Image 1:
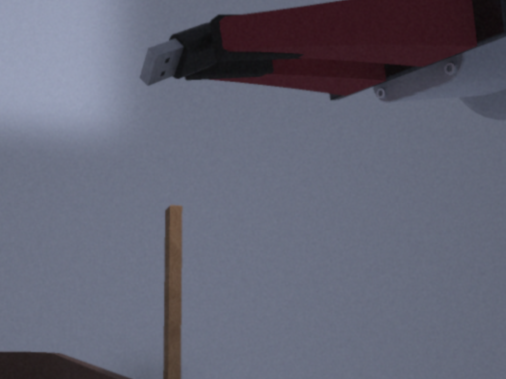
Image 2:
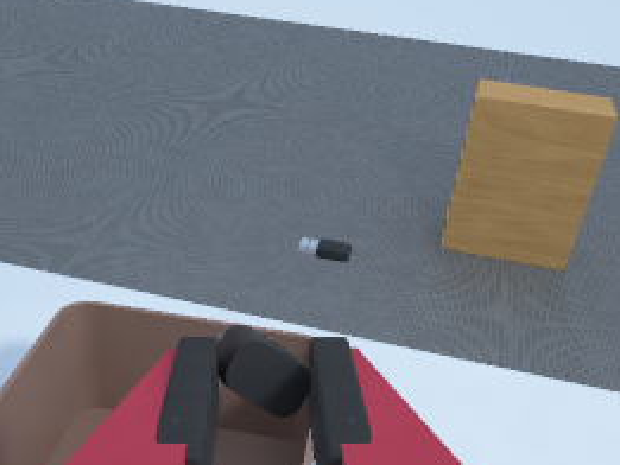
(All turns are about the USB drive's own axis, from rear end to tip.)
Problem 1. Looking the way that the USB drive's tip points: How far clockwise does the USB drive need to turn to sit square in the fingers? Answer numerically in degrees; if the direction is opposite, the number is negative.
-31

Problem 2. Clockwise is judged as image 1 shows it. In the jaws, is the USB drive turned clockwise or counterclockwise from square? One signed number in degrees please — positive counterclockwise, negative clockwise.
31

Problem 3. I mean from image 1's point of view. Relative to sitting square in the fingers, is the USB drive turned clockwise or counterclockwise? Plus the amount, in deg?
counterclockwise, 31°
